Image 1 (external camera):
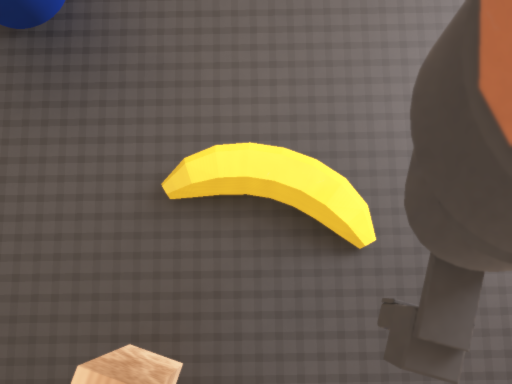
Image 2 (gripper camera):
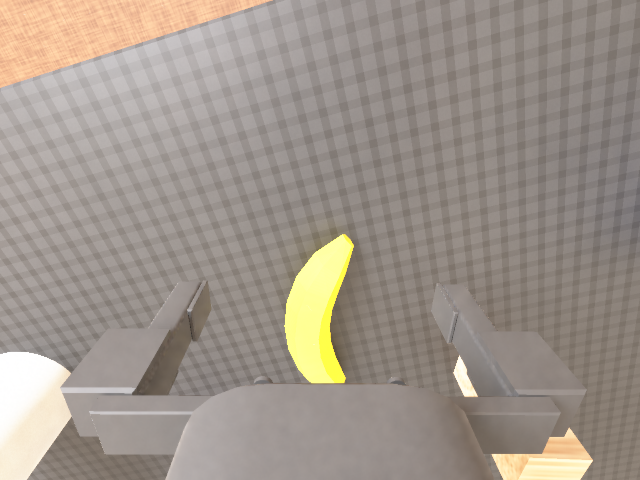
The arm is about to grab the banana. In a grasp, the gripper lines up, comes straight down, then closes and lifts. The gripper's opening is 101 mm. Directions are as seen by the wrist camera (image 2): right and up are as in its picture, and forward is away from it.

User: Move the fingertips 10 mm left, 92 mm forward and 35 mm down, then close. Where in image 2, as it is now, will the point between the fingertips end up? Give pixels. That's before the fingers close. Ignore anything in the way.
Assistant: (308, 323)

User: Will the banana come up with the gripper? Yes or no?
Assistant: Yes
